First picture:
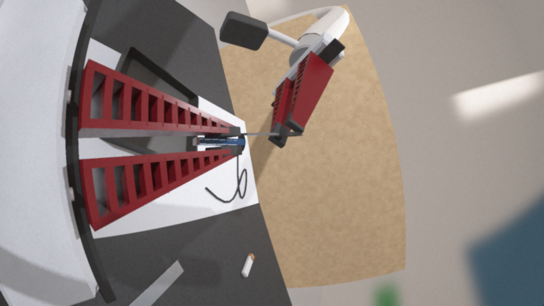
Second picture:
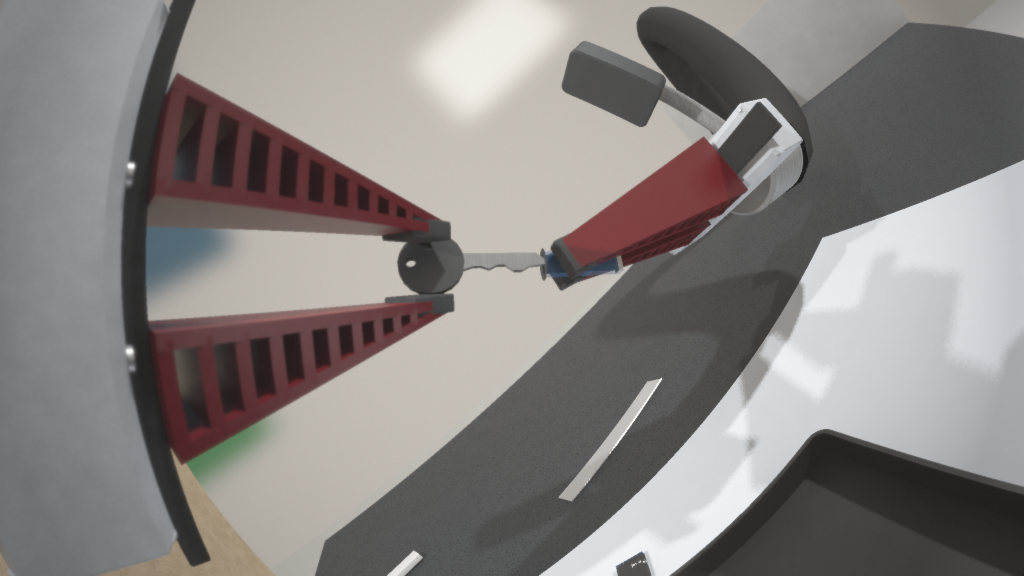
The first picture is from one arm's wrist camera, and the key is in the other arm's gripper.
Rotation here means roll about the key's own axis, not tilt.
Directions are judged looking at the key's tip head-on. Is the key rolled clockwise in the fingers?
Yes
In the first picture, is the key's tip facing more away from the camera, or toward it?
Toward
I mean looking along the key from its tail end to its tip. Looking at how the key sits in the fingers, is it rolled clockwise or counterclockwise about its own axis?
Counterclockwise
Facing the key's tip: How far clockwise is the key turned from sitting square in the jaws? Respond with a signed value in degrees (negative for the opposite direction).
24
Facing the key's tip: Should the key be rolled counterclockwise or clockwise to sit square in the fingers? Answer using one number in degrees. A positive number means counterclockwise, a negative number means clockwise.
24
